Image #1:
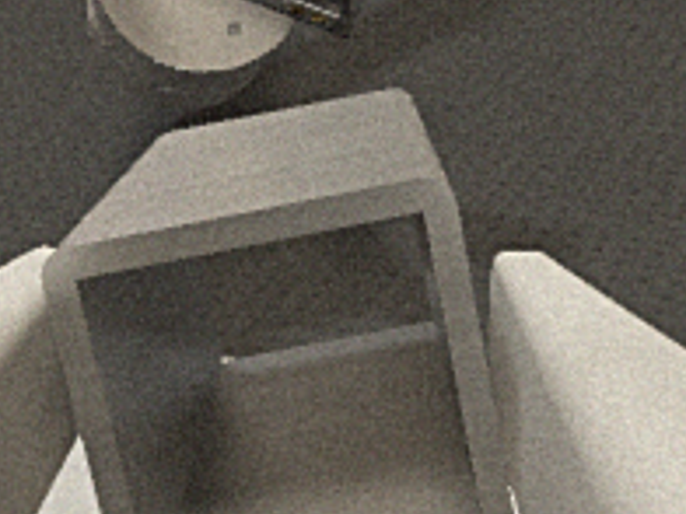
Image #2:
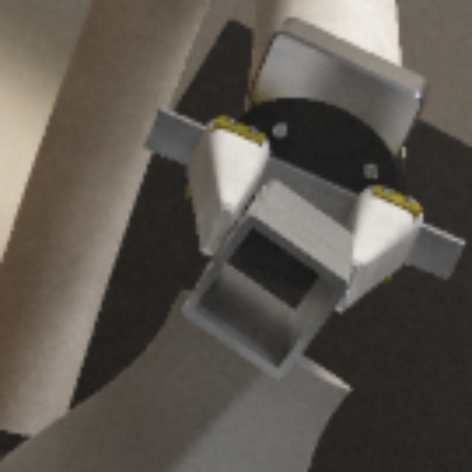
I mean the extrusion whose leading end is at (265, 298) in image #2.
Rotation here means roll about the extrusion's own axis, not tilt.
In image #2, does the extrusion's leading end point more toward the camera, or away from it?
Toward
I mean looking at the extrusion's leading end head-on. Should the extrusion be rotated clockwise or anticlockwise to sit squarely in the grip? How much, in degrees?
Anticlockwise, 12°
